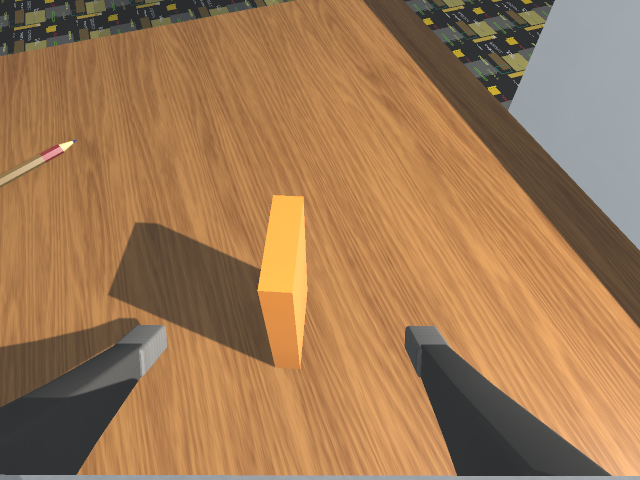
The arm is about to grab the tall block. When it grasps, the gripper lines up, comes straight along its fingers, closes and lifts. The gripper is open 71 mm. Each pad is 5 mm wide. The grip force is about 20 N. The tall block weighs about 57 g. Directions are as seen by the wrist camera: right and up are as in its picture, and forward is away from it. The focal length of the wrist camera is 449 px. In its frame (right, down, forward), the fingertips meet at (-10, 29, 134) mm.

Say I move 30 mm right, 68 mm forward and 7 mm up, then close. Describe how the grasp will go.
A finger hits the tall block on the way in.

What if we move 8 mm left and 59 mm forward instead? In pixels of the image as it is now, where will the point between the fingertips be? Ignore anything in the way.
(278, 306)

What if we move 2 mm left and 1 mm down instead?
(279, 341)

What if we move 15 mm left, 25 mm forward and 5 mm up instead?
(247, 306)

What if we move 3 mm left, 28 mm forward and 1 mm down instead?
(283, 323)

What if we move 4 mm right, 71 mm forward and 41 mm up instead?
(305, 214)

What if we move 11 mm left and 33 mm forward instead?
(263, 317)

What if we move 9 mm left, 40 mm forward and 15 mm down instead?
(270, 354)
